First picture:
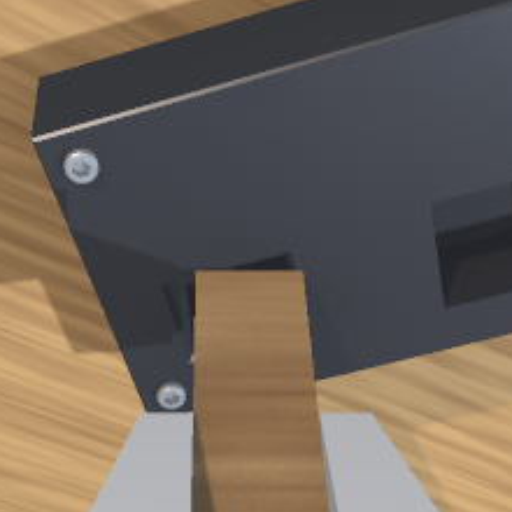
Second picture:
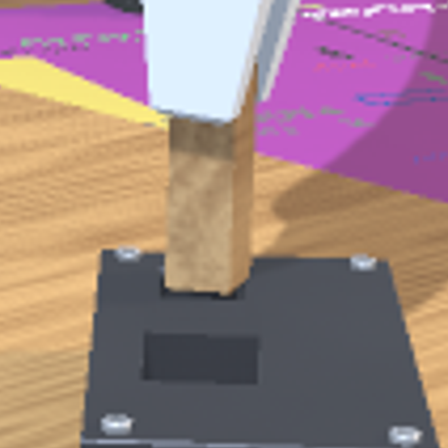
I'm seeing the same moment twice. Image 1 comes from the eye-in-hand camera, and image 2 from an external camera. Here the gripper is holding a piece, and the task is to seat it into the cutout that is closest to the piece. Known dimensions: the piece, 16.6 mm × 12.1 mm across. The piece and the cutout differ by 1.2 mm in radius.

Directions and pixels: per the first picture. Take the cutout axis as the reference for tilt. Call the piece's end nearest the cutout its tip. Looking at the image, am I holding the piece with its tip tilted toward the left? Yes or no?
No

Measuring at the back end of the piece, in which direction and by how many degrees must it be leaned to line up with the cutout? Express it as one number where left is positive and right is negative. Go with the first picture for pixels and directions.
-4°

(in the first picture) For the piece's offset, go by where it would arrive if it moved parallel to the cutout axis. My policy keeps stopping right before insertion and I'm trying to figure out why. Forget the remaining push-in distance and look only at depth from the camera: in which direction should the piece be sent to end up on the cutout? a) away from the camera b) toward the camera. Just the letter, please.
a

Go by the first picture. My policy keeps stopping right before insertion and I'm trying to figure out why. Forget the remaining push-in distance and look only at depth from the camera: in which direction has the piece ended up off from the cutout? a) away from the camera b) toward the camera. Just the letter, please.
b

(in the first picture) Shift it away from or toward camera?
Away

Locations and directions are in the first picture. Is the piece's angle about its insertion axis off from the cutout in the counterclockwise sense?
No.

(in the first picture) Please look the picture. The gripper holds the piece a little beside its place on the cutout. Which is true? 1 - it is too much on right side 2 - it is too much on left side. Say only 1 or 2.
1

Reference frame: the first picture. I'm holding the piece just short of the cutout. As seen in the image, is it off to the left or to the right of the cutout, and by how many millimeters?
To the right, 2 mm
